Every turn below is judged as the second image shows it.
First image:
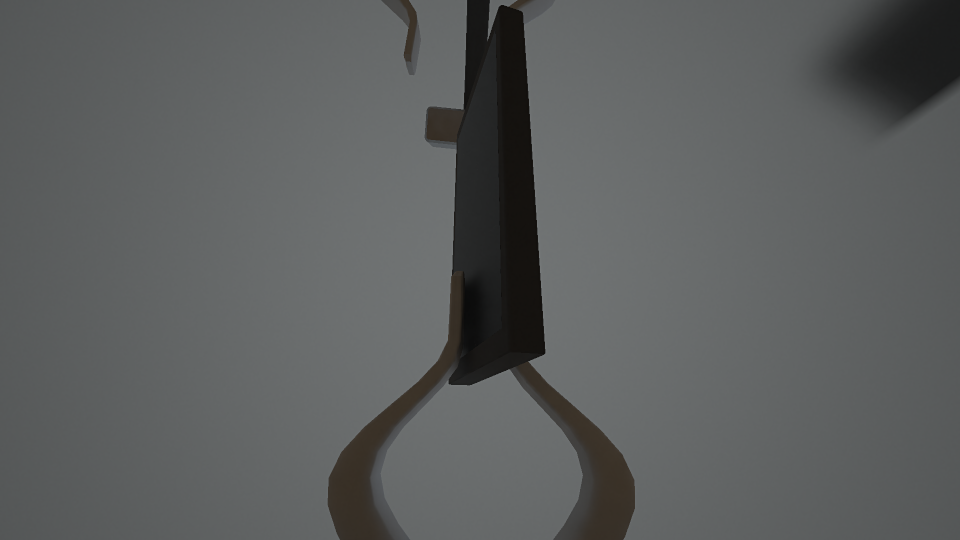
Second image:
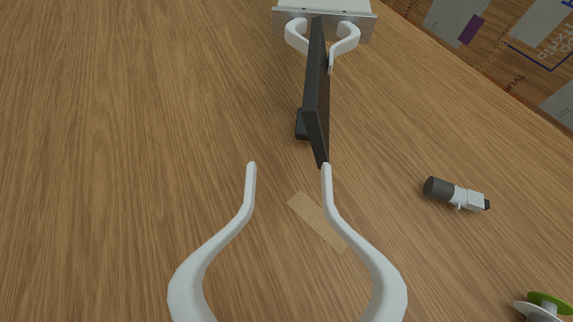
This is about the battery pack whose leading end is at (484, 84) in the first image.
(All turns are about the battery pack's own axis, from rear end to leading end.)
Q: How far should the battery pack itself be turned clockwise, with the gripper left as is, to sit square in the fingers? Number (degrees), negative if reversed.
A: 17
